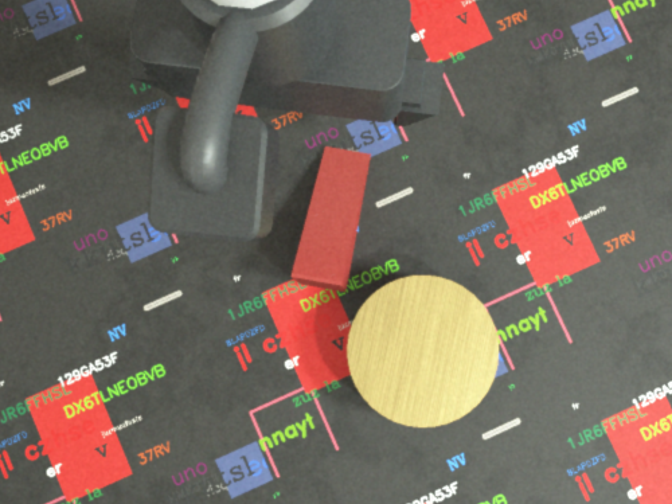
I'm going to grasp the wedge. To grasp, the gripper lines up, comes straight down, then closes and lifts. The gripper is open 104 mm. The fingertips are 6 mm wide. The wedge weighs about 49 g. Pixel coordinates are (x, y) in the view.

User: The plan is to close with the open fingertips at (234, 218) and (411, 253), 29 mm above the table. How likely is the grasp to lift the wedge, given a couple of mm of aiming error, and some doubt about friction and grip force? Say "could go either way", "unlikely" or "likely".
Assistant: could go either way
